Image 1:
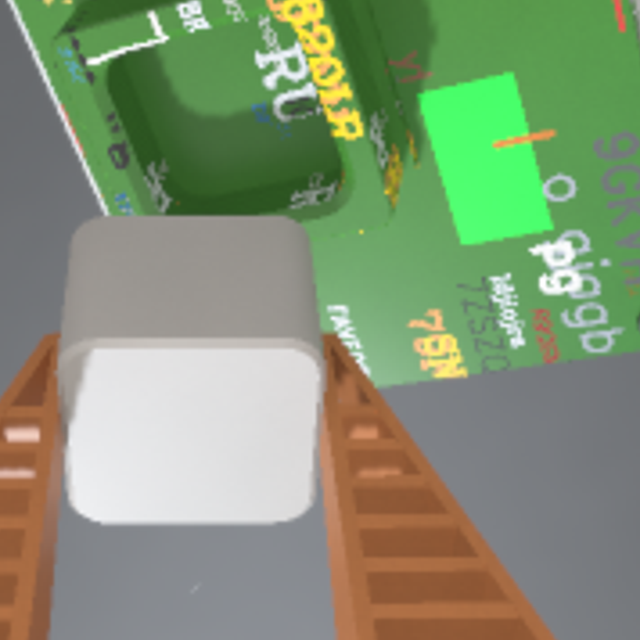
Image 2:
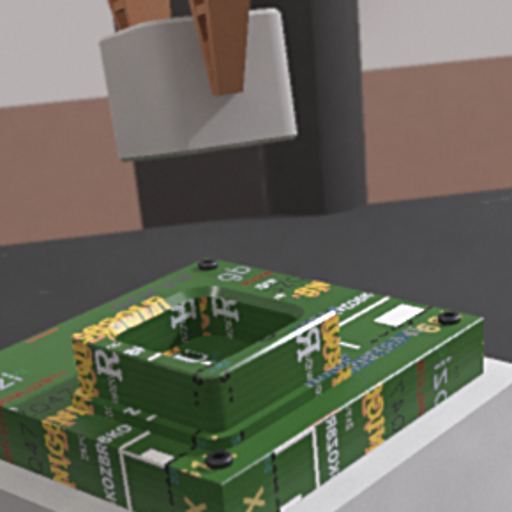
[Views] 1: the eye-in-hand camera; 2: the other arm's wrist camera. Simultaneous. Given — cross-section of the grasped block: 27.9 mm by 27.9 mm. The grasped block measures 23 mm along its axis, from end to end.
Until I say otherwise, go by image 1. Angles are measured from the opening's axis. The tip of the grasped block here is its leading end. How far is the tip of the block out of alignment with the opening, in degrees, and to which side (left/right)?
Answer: 14 degrees, left
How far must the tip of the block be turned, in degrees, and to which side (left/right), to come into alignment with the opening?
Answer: 14 degrees, right
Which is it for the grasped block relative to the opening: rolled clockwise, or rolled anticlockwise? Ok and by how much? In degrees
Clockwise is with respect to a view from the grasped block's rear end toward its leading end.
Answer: Clockwise, 21 deg
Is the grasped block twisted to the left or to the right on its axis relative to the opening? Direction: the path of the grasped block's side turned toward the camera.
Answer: Right
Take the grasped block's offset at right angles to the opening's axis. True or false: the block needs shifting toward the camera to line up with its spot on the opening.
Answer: True
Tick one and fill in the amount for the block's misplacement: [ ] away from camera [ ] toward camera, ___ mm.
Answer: Away from camera, 5 mm
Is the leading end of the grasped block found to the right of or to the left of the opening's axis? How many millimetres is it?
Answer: Right, 5 mm
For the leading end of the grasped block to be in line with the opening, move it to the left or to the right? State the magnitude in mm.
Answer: Left, 5 mm
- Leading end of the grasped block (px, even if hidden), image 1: (190, 305)
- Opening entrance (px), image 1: (222, 133)
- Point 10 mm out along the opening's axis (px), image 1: (206, 169)
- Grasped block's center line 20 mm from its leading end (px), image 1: (191, 422)
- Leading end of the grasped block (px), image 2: (207, 150)
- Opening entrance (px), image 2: (205, 321)
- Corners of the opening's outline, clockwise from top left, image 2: (102, 332), (201, 285), (306, 310), (209, 362)
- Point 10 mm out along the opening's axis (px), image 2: (199, 273)
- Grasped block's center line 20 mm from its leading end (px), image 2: (190, 40)
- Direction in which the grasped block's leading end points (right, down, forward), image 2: [0.14, 0.95, 0.27]
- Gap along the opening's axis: 32 mm
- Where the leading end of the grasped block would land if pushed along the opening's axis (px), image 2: (224, 309)
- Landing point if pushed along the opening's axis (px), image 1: (244, 173)
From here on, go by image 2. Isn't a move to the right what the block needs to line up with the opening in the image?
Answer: No
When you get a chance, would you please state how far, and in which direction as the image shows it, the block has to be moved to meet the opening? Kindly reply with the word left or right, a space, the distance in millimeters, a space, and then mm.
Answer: left 4 mm
